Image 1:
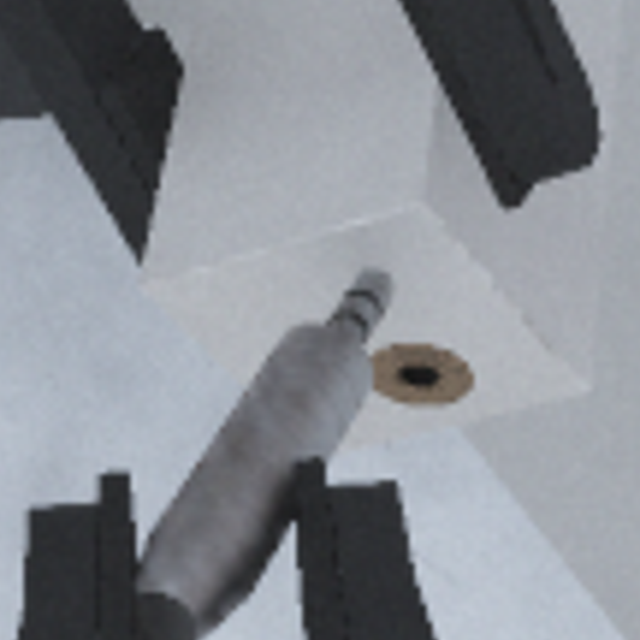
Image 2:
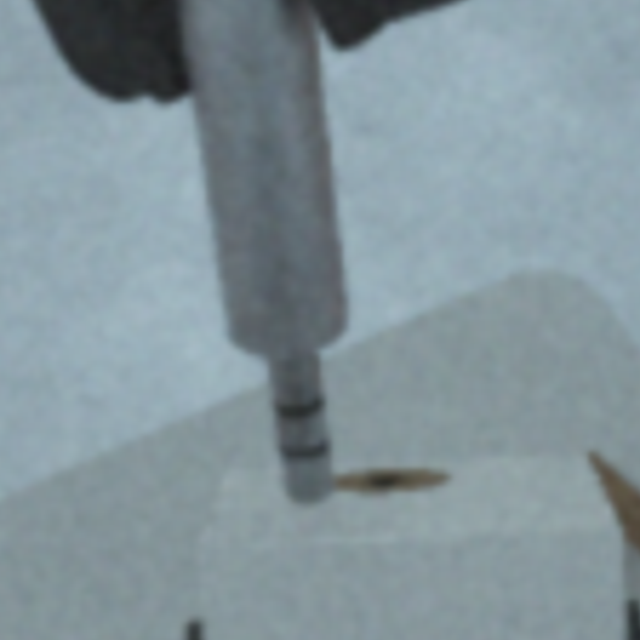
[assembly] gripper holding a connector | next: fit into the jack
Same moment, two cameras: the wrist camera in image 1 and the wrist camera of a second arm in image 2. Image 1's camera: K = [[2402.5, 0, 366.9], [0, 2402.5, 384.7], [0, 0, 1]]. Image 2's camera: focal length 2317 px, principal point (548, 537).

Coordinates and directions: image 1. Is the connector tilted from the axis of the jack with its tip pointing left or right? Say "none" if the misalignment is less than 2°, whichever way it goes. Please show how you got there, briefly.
Tip at (376, 284)
30 mm back along its center line: (254, 477)
If it were straight, that would be at (331, 600)
The difference has a component of 89.0 px left
At about 13.56 px/mm, that's 89.0 / 13.56 = 6.6 mm
Its back end leans asin(6.6 / 30) = 13° that way, so its tip points right
Answer: right
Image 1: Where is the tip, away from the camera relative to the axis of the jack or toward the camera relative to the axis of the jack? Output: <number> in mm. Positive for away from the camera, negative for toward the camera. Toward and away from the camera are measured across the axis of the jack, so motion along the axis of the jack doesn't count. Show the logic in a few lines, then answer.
Image 1: tip at (376, 284), jack at (418, 375)
Image 2: tip at (310, 495), jack at (387, 480)
Let g be the gap along the axis, d the offset away from image 1's camera, and s the offset to the right in image 1
s ≈ -4.6 mm
In image 1 it looks -7.0 mm out along the axis: 0.82 g + 0.57 d + 0.01 s = -7.0
In image 2 it looks -5.3 mm across the axis (right is positive): 0.6 d - 0.8 s = -5.3
Solving: g = 1.9 mm, d = -15.0 mm
Answer: -15.0
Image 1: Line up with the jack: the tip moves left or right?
right
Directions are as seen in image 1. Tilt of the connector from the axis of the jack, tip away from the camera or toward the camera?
away
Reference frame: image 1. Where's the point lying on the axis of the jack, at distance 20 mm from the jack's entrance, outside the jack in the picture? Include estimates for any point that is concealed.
(394, 571)
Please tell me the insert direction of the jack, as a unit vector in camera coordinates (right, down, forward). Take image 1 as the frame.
[0.12, -0.82, 0.56]
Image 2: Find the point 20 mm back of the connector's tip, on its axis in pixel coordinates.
(277, 245)
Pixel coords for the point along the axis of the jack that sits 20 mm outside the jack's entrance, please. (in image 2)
(374, 216)
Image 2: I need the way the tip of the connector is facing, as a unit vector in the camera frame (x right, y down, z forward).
[0.04, 0.79, 0.61]
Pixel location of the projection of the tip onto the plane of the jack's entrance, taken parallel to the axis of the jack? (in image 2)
(312, 523)
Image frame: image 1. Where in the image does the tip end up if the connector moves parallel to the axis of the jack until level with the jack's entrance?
(379, 265)
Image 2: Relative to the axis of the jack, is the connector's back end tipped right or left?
left
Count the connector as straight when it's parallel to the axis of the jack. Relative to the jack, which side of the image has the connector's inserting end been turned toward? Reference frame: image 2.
Right
